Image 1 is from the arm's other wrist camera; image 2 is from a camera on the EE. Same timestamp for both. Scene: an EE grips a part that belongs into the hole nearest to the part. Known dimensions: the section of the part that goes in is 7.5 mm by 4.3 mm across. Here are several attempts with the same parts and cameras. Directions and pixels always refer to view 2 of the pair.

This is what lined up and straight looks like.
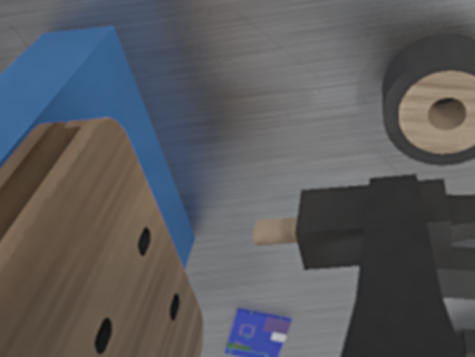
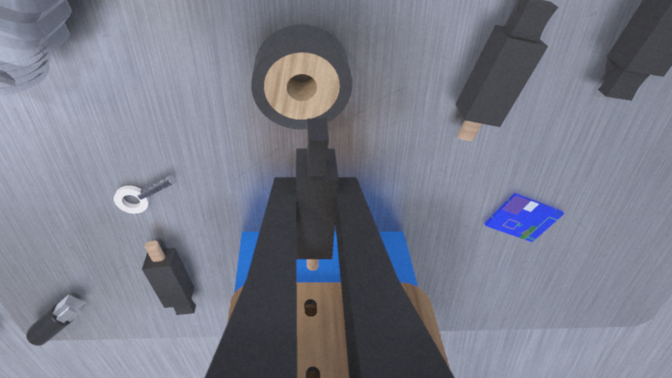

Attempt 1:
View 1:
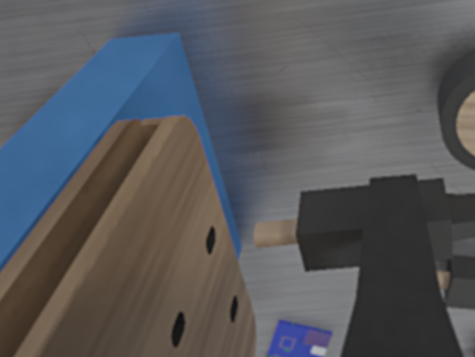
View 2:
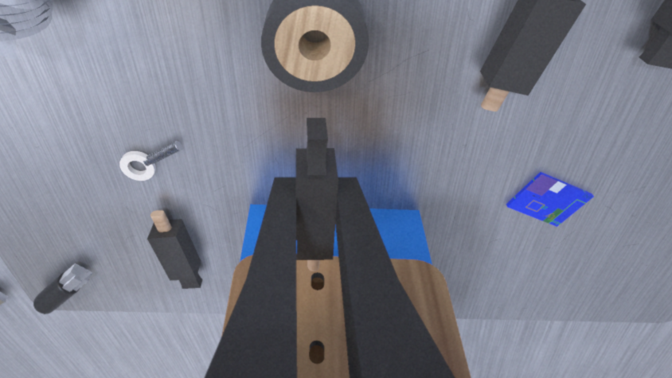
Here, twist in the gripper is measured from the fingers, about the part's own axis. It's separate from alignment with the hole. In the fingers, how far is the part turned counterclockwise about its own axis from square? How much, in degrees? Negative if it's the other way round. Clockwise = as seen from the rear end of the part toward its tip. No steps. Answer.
0
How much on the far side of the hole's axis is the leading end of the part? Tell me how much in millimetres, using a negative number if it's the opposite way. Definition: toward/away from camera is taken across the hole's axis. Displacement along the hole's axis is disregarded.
-1.5
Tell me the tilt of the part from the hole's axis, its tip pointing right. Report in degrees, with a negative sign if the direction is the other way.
1
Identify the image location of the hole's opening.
(317, 281)
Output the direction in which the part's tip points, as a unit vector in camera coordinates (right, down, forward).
[0.01, 0.81, 0.59]

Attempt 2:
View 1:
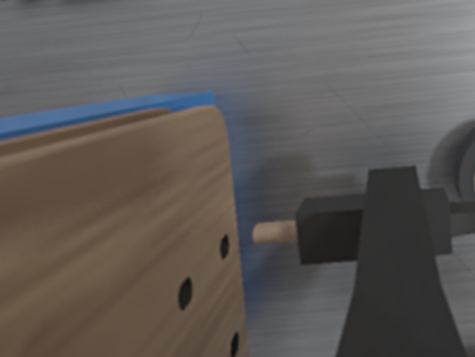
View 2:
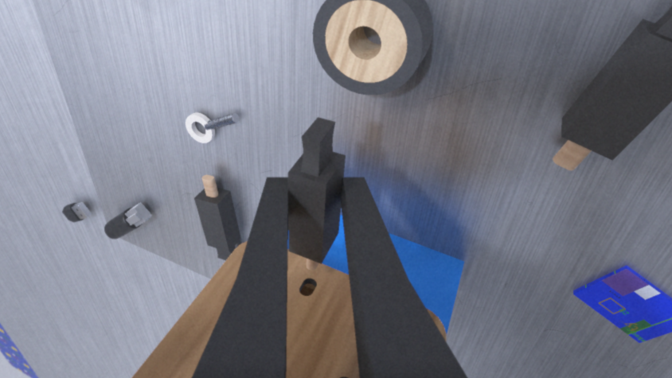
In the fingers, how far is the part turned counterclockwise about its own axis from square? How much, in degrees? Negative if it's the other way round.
-26
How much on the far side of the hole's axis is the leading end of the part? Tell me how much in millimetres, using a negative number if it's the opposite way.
6.2
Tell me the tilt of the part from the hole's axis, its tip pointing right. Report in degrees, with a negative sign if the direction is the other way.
2
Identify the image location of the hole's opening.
(308, 286)
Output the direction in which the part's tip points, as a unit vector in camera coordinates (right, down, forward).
[0.00, 0.80, 0.60]

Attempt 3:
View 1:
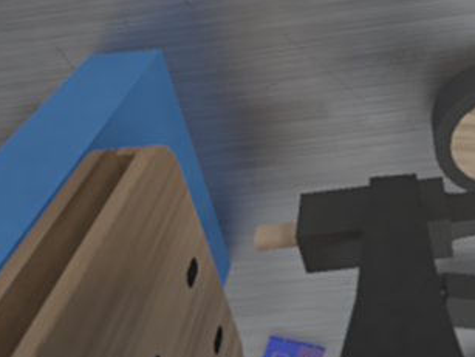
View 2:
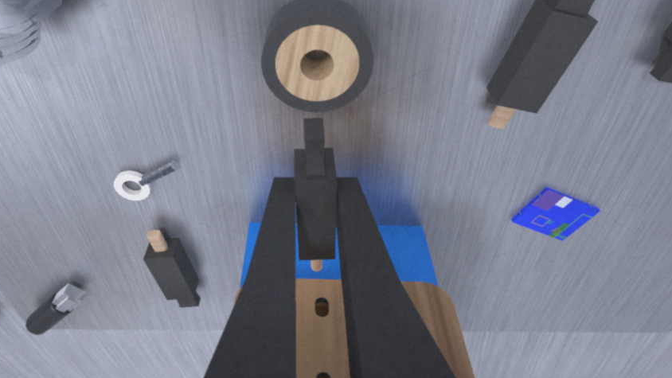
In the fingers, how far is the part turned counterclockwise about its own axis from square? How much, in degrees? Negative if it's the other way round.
0
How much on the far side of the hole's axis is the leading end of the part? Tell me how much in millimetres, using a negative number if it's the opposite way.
8.3
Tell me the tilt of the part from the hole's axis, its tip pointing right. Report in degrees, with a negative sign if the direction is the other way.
3
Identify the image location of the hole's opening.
(321, 307)
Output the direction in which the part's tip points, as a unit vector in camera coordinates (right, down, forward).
[0.04, 0.80, 0.59]
